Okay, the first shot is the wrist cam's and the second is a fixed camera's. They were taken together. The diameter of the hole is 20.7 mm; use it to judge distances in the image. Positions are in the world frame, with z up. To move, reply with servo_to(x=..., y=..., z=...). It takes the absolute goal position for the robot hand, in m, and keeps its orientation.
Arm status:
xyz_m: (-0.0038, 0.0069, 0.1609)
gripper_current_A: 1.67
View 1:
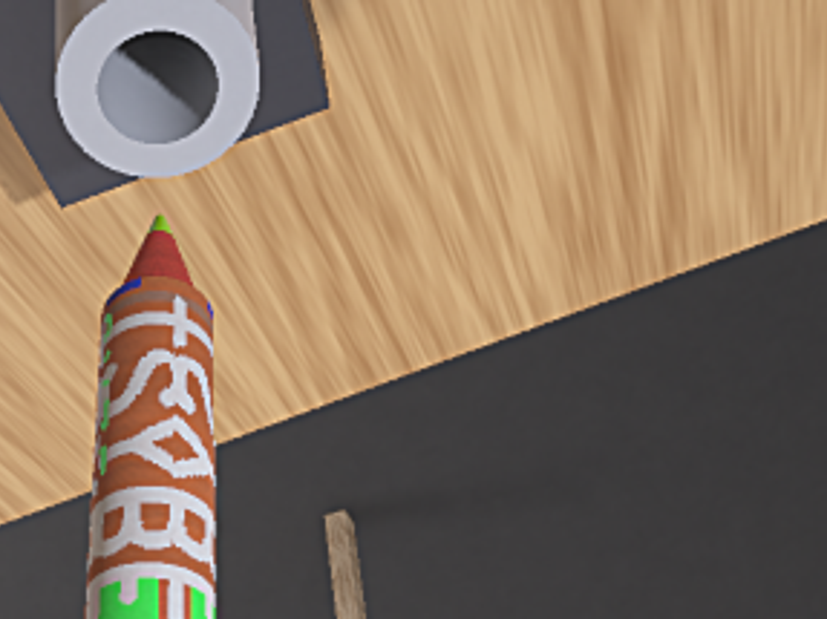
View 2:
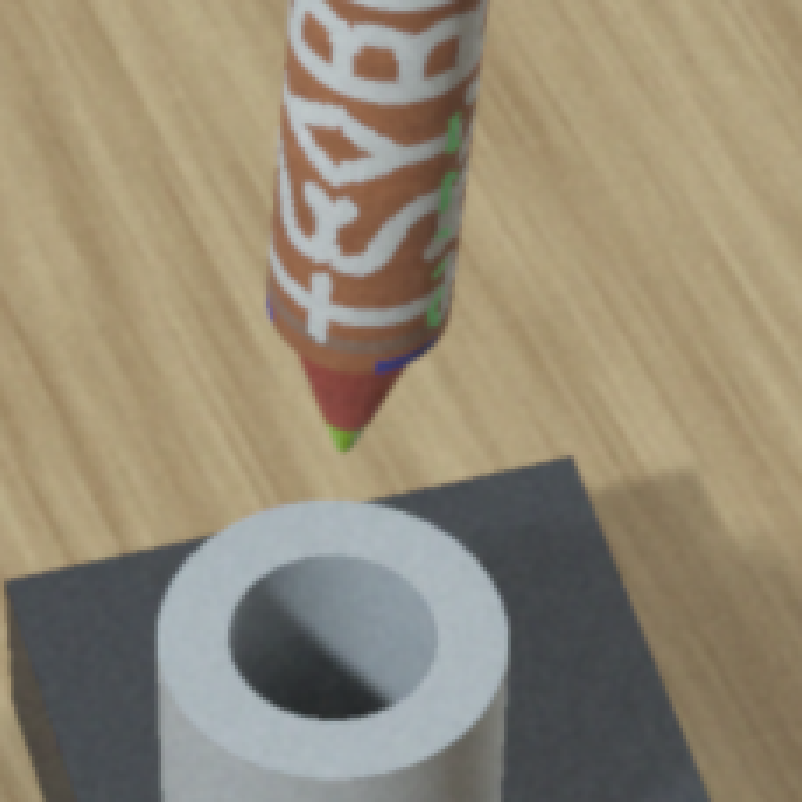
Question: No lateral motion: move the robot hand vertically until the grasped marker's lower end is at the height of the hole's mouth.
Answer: servo_to(x=-0.0038, y=0.0069, z=0.1326)
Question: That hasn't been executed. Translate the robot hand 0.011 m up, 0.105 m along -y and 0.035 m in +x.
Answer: servo_to(x=0.0312, y=-0.0981, z=0.1719)
